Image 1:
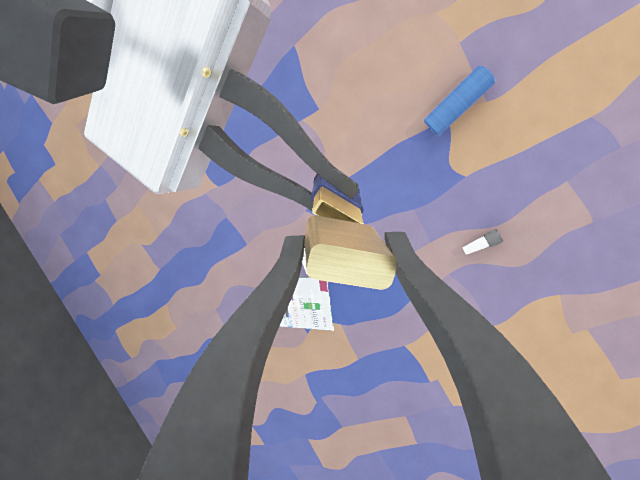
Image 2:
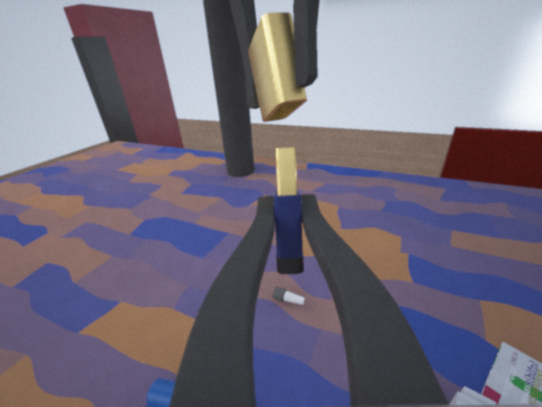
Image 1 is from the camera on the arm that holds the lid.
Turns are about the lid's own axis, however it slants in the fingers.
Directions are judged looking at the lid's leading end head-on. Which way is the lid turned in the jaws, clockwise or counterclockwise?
Counterclockwise
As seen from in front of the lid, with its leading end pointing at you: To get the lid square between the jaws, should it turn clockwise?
Yes
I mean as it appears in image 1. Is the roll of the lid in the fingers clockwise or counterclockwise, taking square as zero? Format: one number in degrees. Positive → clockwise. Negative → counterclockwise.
15
